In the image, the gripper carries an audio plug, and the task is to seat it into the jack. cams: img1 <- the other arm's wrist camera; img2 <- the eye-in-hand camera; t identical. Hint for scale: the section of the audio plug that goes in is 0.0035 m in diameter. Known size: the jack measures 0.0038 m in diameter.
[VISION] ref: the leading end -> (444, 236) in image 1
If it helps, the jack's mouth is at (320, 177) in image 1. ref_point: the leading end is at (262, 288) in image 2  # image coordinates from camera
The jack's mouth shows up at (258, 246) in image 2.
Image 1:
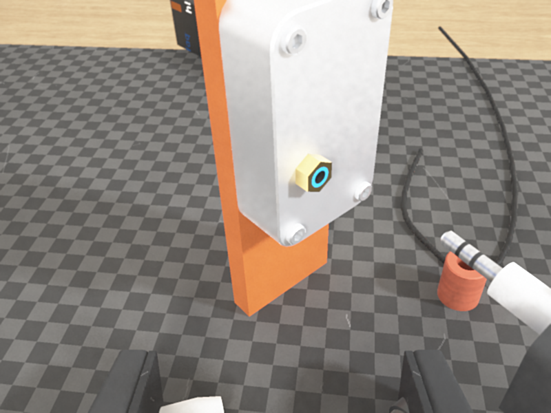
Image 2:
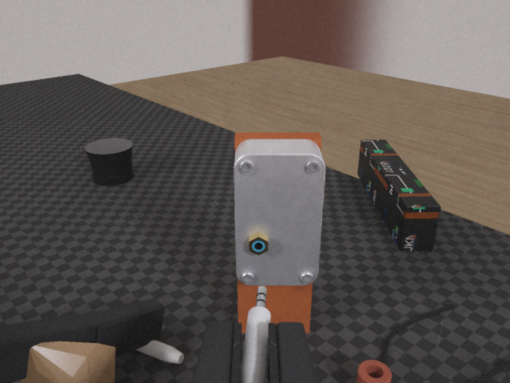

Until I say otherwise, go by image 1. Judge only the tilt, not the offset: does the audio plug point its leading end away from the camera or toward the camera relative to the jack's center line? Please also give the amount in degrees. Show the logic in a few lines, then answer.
Leading end at (444, 236)
20 mm back along its center line: (528, 299)
If it were straight, that would be at (534, 291)
The difference has a component of 0.5 px toward the camera
At about 0.96 px/mm, that's 0.5 / 0.96 = 0.5 mm
Its back end leans asin(0.5 / 20) = 1° that way, so its leading end points away from the camera
Answer: Away, 1°
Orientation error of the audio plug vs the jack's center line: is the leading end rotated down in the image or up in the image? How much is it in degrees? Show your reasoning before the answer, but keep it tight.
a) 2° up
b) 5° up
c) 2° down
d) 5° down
Leading end at (444, 236)
20 mm back along its center line: (528, 299)
If it were straight, that would be at (534, 291)
The difference has a component of 9.8 px down in the image
At about 5.42 px/mm, that's 9.8 / 5.42 = 1.8 mm
Its back end leans asin(1.8 / 20) = 5° that way, so its leading end points up in the image
Answer: b
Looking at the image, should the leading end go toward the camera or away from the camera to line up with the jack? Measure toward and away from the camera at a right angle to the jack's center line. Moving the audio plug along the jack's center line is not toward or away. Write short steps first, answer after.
Image 1: leading end at (444, 236), jack at (320, 177)
Image 2: leading end at (262, 288), jack at (258, 246)
Let g be the gap along the axis, d the offset away from image 1's camera, and s the offset downward in image 1
s ≈ -3.6 mm
In image 1 it looks 28.5 mm out along the axis: 0.83 g + 0.56 d + 0.01 s = 28.5
In image 2 it looks 1.2 mm across the axis (right is positive): 0.68 d - 0.73 s = 1.2
Solving: g = 35.8 mm, d = -2.1 mm
Answer: Away
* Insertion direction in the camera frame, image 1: [-0.66, -0.48, 0.58]
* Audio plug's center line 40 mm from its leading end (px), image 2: (252, 376)
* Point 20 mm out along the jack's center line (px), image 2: (258, 272)
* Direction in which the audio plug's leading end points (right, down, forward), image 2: [0.08, -0.47, 0.88]
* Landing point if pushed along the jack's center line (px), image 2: (261, 238)
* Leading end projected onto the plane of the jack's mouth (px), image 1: (323, 162)
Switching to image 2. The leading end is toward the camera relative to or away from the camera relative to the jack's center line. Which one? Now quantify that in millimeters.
Toward, 4.1 mm
